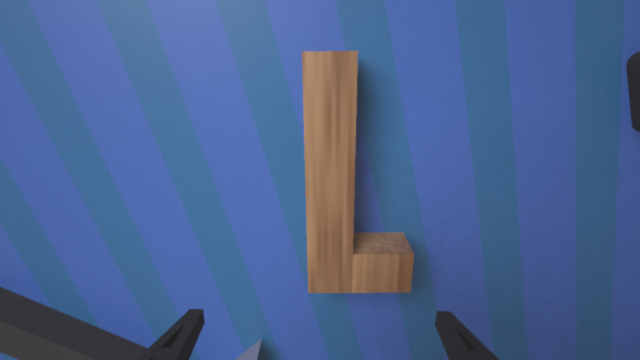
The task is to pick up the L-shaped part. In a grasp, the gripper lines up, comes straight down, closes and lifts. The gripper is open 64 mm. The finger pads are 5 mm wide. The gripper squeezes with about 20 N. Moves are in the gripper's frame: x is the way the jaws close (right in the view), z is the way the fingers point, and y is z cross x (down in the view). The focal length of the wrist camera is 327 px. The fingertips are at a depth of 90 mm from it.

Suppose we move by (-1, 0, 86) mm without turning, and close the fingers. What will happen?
It's held firmly, and lifts cleanly.
